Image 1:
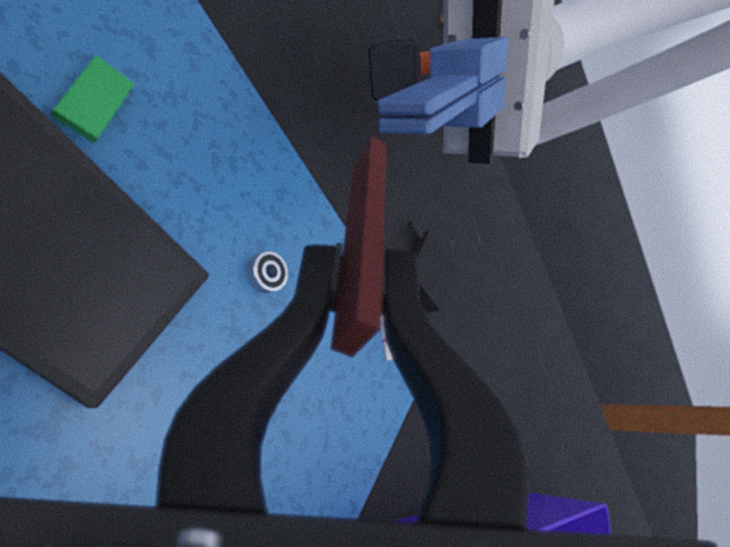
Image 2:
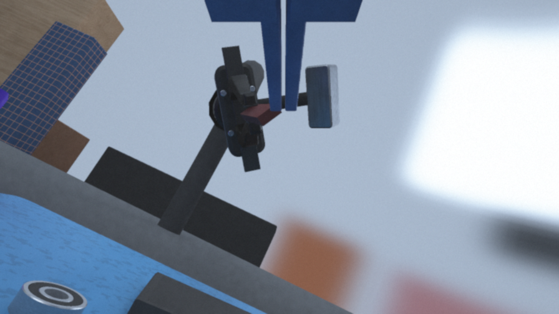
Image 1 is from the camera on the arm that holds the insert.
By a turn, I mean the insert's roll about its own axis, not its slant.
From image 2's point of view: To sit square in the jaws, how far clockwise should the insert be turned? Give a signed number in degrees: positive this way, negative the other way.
26
